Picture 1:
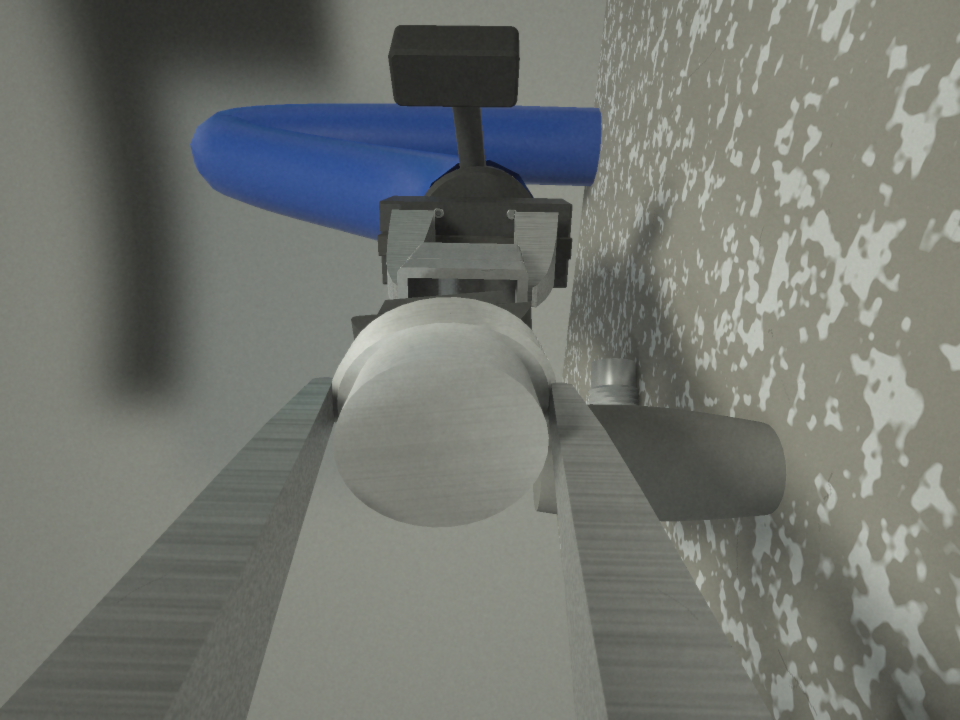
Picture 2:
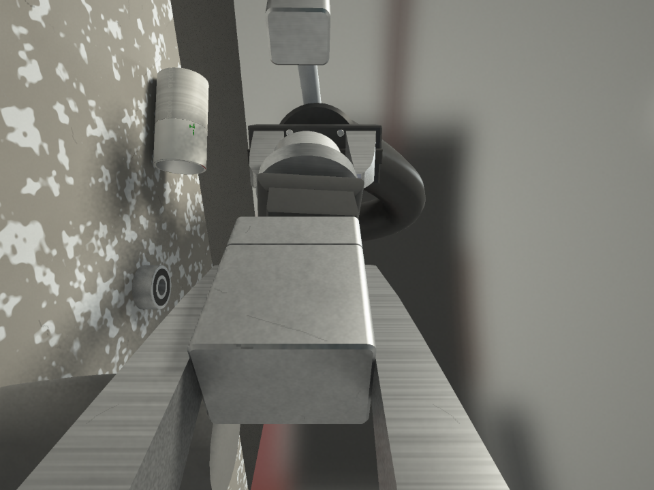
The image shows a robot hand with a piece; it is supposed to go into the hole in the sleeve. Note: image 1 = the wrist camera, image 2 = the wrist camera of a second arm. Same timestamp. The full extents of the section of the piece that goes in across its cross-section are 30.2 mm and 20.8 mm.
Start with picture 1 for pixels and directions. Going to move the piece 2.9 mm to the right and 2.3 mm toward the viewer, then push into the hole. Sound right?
Not yet. Tilt the piece's rear end 3 degrees to the left and 2 degrees away from the viewer, pivoting on its leading end. Roll it 5 degrees clockwise, as seen from its rear end. Then make that move, and slide it straight in.
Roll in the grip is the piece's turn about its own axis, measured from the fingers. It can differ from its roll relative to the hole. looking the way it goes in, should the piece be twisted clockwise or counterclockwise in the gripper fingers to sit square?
clockwise
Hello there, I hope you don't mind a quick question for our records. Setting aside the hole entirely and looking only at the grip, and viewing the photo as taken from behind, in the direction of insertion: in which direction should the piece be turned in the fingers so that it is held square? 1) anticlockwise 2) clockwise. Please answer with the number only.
2
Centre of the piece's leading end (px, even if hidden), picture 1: [447, 332]
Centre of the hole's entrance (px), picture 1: [462, 315]
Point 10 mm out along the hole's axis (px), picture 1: [460, 325]
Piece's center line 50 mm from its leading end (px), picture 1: [443, 408]
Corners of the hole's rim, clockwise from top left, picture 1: [407, 277], [517, 279], [514, 352], [409, 349]
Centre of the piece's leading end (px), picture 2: [311, 238]
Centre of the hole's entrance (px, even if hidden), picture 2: [299, 253]
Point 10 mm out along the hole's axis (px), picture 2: [300, 236]
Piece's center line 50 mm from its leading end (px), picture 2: [307, 174]
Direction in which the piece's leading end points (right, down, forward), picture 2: [0.06, 0.59, -0.81]
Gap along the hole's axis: 11.0 mm
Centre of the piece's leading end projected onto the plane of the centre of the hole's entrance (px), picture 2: [310, 257]
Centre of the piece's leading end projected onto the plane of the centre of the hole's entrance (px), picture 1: [450, 320]
